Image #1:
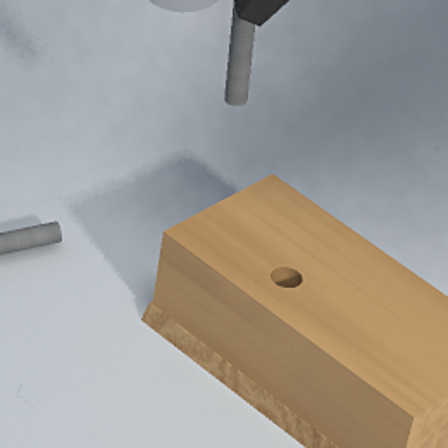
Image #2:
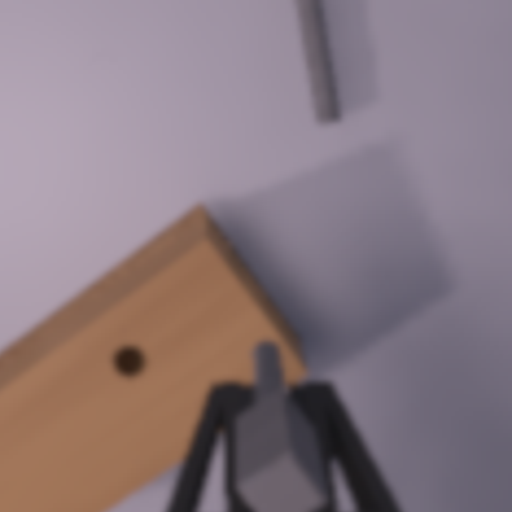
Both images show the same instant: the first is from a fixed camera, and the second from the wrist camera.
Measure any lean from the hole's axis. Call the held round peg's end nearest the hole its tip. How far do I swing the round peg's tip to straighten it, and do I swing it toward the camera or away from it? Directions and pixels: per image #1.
3°, toward the camera
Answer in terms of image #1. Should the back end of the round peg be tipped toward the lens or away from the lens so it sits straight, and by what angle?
Away from the lens, 3°
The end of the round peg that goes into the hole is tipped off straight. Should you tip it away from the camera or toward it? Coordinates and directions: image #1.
toward
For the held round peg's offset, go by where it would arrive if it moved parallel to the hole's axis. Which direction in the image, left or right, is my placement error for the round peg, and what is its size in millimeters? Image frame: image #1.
Left, 15.9 mm
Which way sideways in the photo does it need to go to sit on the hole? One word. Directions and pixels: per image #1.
right
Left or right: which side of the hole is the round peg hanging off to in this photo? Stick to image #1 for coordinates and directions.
left
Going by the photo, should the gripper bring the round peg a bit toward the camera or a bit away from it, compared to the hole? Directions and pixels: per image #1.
A bit toward the camera, 19.6 mm.
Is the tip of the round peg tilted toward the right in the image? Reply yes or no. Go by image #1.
yes
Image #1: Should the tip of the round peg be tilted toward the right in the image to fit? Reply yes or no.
no
